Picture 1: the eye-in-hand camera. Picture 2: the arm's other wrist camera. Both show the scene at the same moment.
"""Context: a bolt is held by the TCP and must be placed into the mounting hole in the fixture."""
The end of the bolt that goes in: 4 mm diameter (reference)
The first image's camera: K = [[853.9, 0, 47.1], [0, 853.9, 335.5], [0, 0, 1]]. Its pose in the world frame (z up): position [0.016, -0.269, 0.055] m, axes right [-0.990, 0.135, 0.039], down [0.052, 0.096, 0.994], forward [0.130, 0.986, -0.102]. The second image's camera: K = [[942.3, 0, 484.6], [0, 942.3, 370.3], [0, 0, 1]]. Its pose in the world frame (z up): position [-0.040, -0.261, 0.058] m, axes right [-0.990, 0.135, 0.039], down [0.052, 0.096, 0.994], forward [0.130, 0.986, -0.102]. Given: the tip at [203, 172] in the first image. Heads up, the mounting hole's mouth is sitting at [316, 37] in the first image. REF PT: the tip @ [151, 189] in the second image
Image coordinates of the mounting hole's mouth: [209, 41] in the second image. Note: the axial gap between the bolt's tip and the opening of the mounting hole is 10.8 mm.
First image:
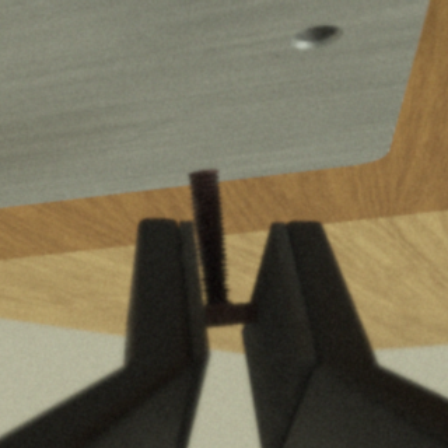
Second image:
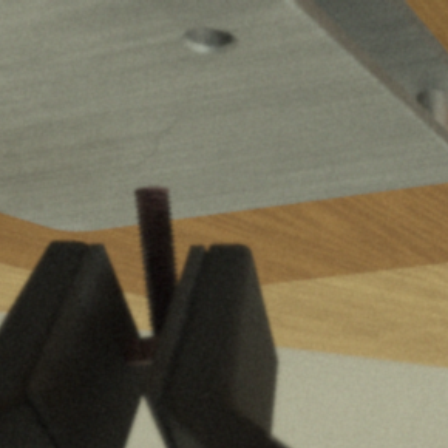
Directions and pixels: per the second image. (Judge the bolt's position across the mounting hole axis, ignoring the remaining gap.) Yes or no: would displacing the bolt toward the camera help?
Yes
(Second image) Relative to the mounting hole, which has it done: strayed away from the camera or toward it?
away
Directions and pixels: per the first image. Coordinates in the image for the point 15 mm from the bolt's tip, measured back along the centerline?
[215, 291]
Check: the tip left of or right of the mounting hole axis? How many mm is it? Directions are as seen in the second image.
left, 6 mm
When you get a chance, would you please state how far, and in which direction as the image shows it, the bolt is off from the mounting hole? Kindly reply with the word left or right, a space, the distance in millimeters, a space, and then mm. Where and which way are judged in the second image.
left 6 mm
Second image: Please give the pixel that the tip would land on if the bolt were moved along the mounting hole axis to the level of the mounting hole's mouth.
[151, 98]
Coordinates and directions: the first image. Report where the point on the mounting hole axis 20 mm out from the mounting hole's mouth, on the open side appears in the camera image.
[329, 214]
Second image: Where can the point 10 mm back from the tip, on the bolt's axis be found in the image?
[161, 277]
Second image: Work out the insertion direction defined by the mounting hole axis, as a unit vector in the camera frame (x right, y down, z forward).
[-0.04, -0.99, 0.10]
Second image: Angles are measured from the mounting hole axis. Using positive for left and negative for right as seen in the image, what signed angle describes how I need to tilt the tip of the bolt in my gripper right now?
-5.4°
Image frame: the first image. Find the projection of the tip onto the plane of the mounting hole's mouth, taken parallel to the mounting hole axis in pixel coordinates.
[198, 89]
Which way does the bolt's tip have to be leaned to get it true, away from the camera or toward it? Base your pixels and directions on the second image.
Away
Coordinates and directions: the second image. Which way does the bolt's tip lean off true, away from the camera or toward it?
Toward
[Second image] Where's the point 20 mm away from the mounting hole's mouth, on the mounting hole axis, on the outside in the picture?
[211, 236]
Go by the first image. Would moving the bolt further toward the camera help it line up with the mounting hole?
Yes
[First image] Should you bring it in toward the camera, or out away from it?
In toward the camera
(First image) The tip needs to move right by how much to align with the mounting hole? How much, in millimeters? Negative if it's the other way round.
14
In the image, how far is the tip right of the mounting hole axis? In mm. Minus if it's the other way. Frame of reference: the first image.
-14
